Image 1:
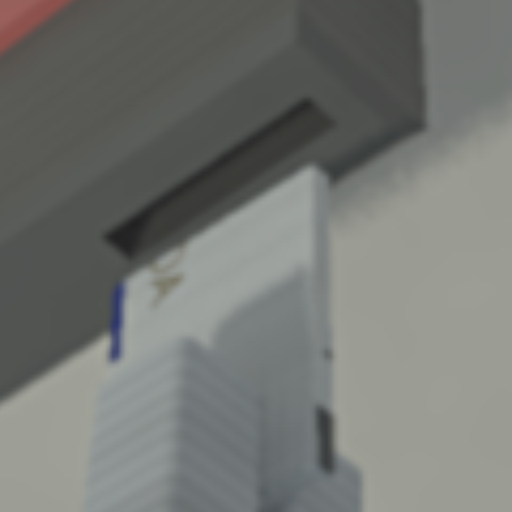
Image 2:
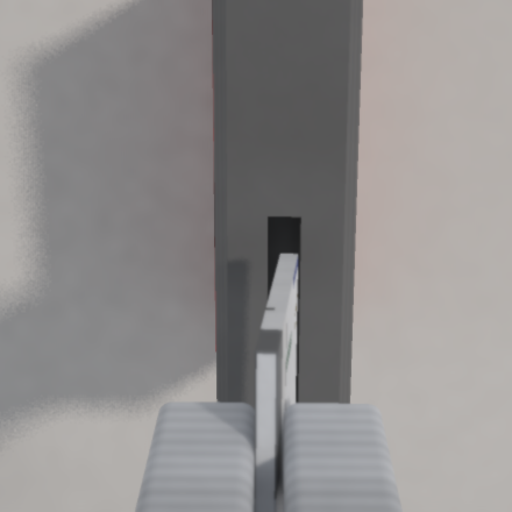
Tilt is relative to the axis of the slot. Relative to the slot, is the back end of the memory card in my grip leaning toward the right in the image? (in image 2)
No
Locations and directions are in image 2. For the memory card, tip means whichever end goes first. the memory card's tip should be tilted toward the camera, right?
yes
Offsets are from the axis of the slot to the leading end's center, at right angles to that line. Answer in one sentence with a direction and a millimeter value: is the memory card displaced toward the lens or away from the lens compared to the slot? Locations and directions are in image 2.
It is displaced 1 mm away from the lens.
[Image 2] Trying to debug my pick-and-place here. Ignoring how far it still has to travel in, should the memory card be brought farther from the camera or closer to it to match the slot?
Closer
